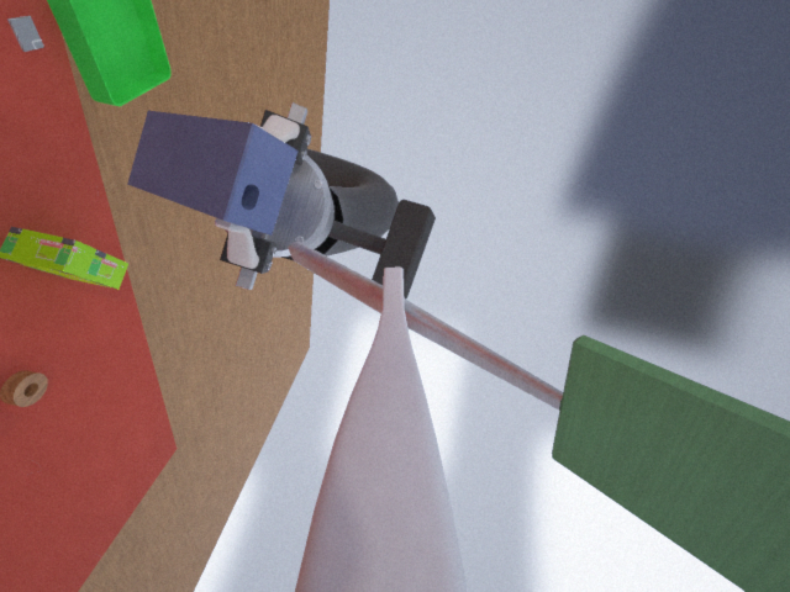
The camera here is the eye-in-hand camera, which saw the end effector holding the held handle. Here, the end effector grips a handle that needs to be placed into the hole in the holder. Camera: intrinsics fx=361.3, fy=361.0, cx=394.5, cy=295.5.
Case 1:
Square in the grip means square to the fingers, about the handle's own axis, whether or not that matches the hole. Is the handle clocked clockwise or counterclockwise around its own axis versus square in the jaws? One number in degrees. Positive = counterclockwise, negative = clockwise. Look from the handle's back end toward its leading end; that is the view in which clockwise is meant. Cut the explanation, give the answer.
1
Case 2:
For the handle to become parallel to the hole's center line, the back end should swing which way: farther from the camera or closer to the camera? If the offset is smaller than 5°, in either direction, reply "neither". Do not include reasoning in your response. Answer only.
Farther
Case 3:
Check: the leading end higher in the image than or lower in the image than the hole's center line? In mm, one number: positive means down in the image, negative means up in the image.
13.1
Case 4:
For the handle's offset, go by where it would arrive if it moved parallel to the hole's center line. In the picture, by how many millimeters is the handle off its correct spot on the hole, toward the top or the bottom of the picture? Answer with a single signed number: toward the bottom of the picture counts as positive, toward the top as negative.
+13.1 mm
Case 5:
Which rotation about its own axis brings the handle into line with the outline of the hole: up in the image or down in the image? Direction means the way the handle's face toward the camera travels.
Up
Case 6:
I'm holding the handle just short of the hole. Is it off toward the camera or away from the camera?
It's off away from the camera.
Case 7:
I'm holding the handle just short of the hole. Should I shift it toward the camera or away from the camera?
I should shift it toward the camera.
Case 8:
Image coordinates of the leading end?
(292, 249)
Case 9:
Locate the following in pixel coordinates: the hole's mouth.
(250, 197)
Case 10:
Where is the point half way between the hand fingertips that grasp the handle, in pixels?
(394, 292)
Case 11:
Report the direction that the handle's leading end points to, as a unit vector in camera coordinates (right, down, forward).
[-0.65, -0.35, 0.67]
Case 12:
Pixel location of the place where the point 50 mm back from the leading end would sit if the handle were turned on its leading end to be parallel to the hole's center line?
(402, 291)
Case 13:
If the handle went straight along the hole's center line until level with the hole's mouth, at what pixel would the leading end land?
(261, 237)
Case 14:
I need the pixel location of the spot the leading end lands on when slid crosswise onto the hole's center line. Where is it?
(283, 207)
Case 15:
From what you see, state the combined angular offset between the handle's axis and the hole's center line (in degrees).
13°
